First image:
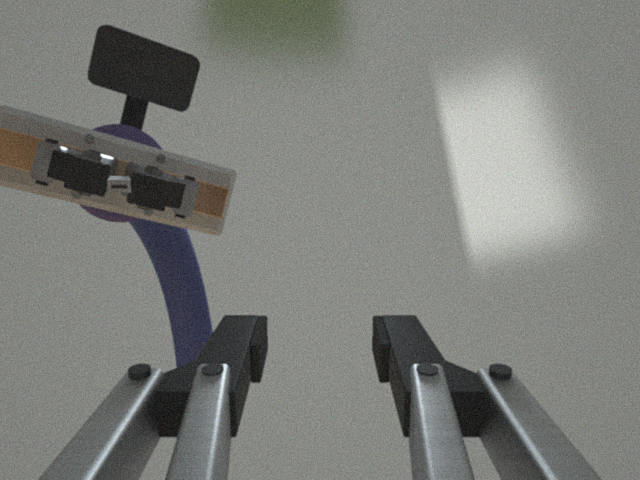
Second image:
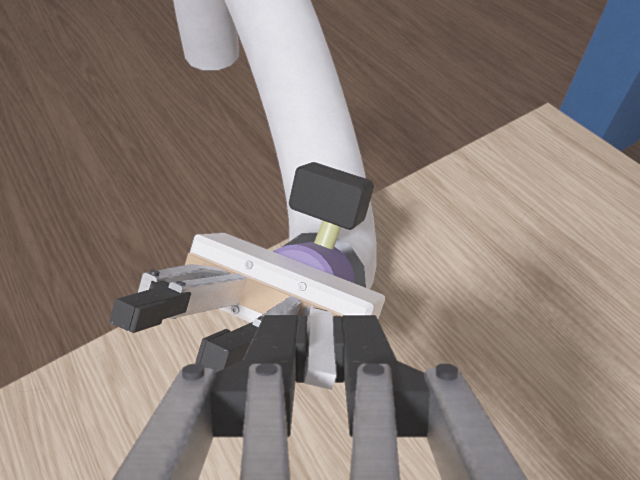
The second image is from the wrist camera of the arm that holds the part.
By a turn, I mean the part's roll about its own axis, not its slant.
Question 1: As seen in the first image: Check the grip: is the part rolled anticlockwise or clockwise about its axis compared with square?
anticlockwise
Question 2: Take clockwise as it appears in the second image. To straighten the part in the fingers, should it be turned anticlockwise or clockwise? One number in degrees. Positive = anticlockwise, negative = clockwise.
14
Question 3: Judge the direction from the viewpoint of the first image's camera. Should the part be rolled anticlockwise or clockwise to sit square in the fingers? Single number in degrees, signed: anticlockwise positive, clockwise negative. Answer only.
-14
